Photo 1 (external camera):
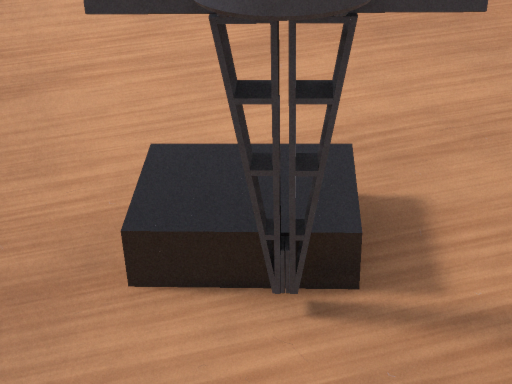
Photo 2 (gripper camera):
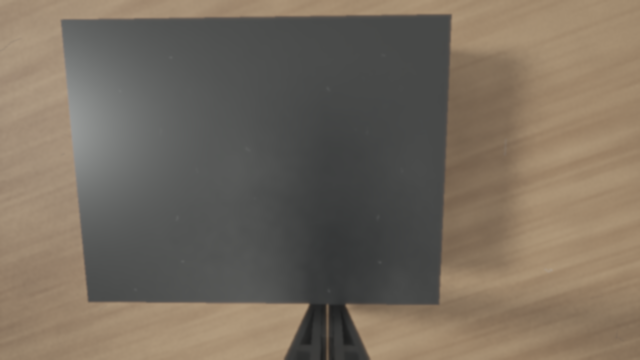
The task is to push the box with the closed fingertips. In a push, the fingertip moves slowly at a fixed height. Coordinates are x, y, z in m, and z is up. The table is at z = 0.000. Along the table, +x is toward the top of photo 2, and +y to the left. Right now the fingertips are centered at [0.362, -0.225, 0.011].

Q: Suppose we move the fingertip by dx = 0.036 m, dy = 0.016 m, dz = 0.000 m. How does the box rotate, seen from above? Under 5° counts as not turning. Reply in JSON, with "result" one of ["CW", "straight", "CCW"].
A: {"result": "straight"}

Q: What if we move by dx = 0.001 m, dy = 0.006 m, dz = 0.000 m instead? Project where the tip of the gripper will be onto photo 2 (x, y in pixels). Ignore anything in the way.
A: [309, 308]
